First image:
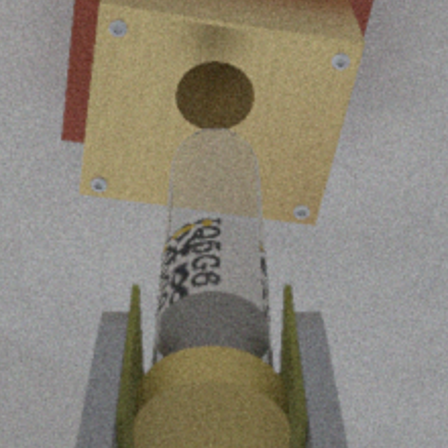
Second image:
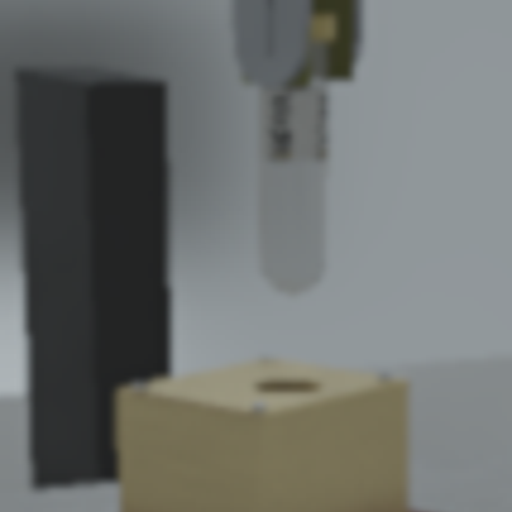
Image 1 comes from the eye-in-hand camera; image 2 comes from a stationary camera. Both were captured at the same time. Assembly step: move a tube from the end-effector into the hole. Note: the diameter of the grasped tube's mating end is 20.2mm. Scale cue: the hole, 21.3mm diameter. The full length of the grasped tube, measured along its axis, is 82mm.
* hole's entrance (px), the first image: [214, 96]
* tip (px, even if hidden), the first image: [215, 149]
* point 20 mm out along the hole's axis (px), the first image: [215, 135]
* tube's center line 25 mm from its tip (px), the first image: [214, 212]
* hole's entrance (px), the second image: [287, 386]
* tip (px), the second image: [292, 292]
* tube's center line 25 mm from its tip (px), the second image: [292, 209]
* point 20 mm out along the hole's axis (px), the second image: [287, 322]
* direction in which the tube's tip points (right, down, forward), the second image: [0.01, 0.96, 0.27]
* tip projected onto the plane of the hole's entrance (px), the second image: [293, 387]
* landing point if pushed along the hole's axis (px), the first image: [214, 90]
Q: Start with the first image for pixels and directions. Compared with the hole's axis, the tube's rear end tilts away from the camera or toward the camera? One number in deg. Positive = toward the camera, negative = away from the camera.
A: 0
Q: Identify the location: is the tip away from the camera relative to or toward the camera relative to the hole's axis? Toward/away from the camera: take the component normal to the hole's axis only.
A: toward
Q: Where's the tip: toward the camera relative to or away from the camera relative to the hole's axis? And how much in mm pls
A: 2 mm toward
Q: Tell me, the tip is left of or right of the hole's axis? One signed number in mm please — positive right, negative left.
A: 0
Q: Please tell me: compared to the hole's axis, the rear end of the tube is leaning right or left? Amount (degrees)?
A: 1° left
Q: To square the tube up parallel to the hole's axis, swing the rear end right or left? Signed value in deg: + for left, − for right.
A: -1
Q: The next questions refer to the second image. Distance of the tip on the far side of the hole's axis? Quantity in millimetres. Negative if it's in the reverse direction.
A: -1
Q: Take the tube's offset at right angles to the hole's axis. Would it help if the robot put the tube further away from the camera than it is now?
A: Yes
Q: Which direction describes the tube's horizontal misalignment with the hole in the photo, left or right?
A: Right
